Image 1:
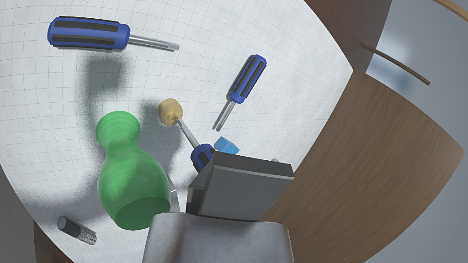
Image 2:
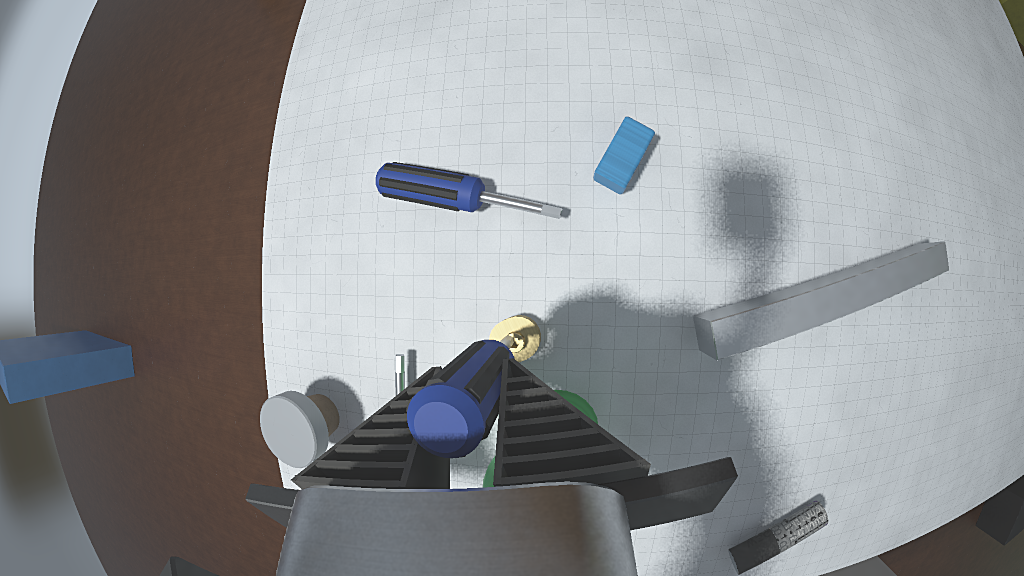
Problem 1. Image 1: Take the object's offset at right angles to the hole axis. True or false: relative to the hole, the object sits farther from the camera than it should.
True
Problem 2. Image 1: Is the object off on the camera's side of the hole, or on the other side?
the other side
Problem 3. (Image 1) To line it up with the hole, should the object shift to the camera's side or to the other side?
the camera's side
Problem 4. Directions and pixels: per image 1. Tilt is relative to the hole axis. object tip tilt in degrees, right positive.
2.0
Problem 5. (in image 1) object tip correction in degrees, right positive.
-2.0
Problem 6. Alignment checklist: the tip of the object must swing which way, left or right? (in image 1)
left
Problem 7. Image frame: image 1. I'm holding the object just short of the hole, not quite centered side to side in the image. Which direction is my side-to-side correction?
Leftward.
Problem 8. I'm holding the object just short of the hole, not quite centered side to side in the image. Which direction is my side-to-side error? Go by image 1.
Rightward.
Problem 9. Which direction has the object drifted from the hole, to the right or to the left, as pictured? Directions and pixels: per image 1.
It has drifted to the right.
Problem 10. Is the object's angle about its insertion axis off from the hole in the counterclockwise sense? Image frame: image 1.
No.
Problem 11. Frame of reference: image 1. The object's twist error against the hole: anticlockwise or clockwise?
The twist error is clockwise.
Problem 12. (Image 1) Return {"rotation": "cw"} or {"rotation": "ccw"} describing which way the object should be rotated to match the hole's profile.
{"rotation": "ccw"}
